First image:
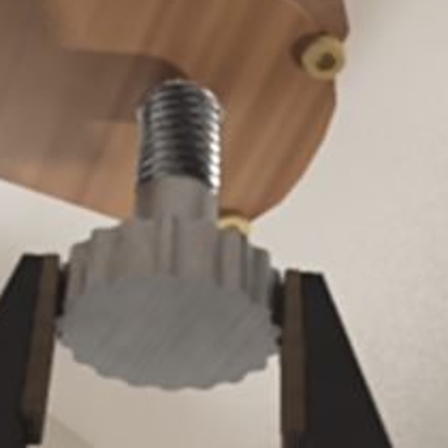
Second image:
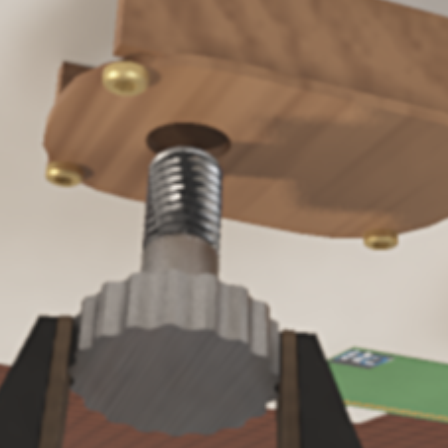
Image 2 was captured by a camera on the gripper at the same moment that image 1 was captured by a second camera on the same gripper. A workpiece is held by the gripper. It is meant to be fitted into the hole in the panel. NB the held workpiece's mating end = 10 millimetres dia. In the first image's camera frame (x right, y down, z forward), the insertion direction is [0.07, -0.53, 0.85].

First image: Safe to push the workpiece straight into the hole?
Not yet. Tilt the workpiece's rear end 16° toward the viewer, pivoting on its tip. Shift the workpiece 3.3 mm away from the viewer. Then slide it straight in.
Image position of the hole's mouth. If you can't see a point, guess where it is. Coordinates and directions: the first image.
(179, 118)
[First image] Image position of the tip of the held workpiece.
(181, 106)
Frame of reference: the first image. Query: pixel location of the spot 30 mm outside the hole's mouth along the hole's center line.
(170, 272)
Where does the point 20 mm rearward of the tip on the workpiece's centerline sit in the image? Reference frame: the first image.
(173, 239)
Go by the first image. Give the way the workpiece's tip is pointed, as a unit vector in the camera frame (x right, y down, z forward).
[0.07, -0.74, 0.66]
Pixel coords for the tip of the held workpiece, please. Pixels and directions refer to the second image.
(185, 170)
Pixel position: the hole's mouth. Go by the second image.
(188, 142)
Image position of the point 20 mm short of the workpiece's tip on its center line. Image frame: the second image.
(178, 293)
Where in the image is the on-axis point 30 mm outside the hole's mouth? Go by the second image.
(175, 366)
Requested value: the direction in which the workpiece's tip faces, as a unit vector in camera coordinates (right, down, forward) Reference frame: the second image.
[0.07, -0.74, 0.66]
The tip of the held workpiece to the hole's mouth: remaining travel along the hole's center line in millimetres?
2.4 mm
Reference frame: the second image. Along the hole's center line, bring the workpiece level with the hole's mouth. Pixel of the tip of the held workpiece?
(186, 154)
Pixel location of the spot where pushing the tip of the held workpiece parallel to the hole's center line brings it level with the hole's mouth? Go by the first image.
(181, 96)
